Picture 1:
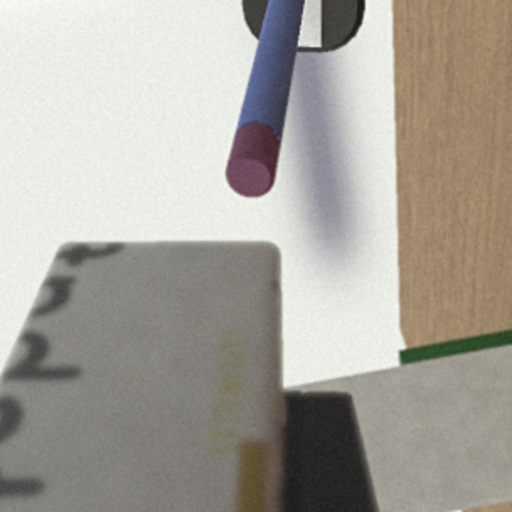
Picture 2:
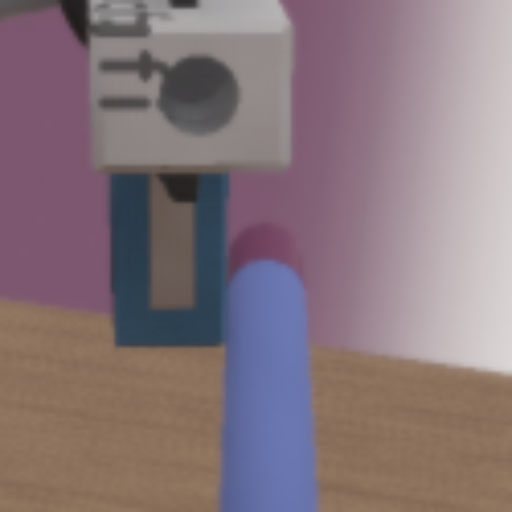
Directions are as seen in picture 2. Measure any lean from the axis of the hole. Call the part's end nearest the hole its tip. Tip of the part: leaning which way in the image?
Right
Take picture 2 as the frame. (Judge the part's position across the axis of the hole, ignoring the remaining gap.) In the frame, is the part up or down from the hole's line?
It's down from the line in the frame.
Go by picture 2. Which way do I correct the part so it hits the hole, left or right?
left
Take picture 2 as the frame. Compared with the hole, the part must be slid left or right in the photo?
Left
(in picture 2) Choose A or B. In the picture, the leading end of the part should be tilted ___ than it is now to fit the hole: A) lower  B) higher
A
